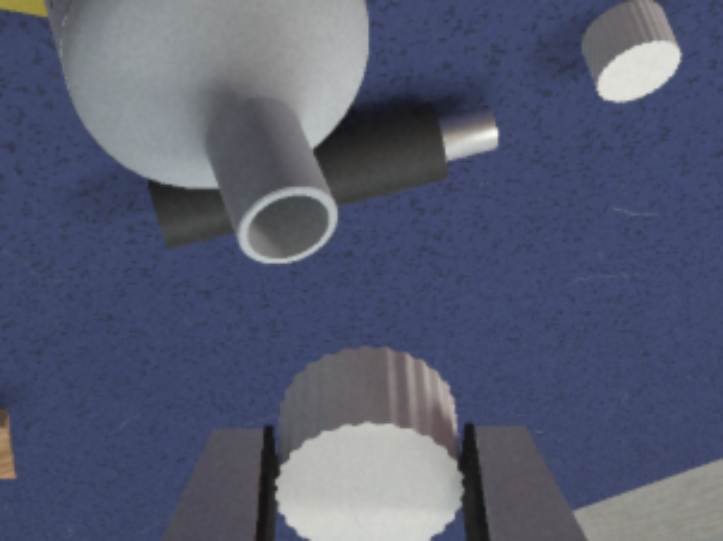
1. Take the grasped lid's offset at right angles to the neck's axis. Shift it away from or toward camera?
Away
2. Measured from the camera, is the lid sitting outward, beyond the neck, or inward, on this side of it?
Inward
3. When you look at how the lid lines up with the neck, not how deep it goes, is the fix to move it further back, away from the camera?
Yes
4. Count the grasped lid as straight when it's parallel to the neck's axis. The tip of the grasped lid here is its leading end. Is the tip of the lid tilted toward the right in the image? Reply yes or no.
yes
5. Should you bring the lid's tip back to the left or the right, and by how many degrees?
The left, 13°
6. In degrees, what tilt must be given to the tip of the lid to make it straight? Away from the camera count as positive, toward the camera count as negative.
-20°
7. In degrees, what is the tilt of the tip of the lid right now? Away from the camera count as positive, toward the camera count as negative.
+20°
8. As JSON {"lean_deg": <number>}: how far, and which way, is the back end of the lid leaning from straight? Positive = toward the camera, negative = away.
{"lean_deg": 20}
